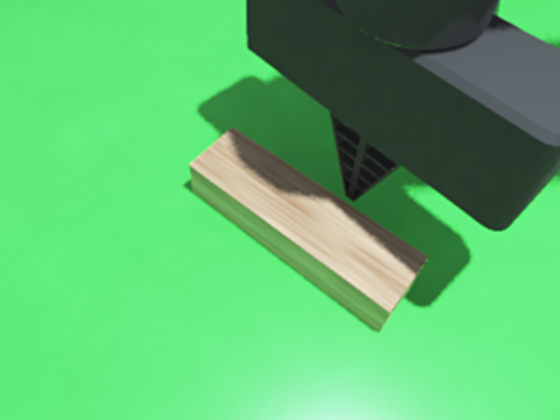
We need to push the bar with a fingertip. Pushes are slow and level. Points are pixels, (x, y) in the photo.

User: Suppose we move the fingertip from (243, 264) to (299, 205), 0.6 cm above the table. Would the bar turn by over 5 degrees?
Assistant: Yes
